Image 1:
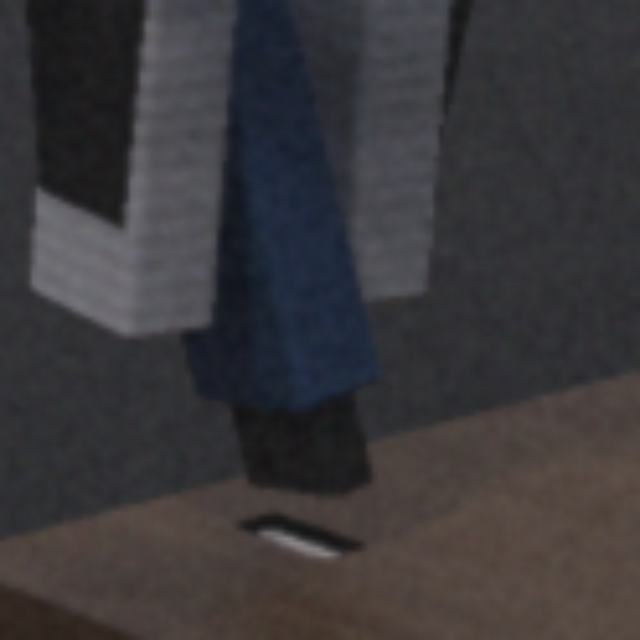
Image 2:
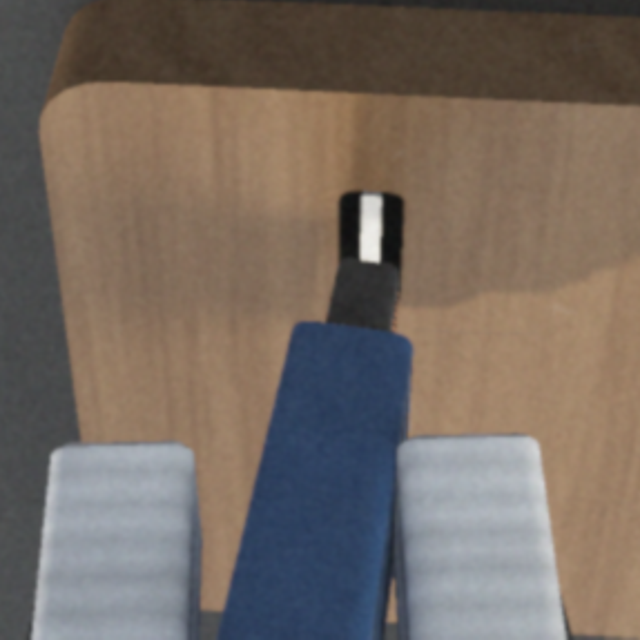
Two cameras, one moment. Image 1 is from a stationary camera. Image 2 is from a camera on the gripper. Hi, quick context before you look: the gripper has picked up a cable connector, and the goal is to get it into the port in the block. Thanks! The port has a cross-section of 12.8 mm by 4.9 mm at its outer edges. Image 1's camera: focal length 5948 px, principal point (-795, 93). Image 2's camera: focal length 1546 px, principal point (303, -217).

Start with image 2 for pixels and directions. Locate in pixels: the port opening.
(370, 250)

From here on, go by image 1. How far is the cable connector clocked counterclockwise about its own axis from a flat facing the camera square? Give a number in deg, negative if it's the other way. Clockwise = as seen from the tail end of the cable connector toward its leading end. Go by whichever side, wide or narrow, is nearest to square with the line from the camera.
33

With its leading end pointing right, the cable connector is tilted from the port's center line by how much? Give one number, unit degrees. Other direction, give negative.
10

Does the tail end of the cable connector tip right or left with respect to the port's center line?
Left

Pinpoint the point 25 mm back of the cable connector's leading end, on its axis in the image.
(238, 183)

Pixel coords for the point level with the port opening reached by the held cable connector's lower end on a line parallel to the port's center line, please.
(315, 541)

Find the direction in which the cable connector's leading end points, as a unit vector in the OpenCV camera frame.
[0.26, 0.96, 0.14]

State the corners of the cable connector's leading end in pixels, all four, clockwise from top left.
(244, 487), (288, 469), (380, 481), (335, 499)

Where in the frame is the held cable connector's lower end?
(311, 484)

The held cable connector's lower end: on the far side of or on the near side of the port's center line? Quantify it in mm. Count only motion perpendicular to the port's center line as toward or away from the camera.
Near side, 1.9 mm

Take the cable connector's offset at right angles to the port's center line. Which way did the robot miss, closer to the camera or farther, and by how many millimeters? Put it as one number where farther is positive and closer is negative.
-1.9 mm

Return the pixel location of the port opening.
(299, 535)

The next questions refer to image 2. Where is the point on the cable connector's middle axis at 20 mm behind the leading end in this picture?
(321, 561)

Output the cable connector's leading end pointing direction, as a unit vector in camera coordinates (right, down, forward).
[0.17, -0.42, 0.89]

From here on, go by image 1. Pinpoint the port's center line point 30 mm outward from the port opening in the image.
(275, 171)

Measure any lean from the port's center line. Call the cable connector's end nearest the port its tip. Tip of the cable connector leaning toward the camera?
Yes

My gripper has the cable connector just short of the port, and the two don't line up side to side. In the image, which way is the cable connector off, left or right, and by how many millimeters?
Right, 1.2 mm

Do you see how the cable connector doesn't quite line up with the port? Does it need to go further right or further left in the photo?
It needs to go further left.

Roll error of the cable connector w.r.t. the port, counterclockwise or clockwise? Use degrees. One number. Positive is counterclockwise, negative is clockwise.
0

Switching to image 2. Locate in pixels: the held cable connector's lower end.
(366, 323)

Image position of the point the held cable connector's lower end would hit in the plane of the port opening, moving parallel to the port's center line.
(368, 269)
